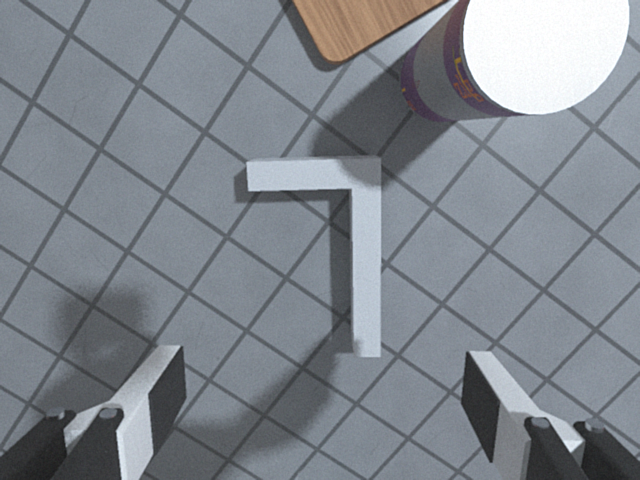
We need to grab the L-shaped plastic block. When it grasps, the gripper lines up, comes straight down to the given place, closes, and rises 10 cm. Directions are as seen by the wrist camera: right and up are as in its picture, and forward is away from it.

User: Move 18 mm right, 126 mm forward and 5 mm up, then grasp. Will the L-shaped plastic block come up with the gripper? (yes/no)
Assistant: yes
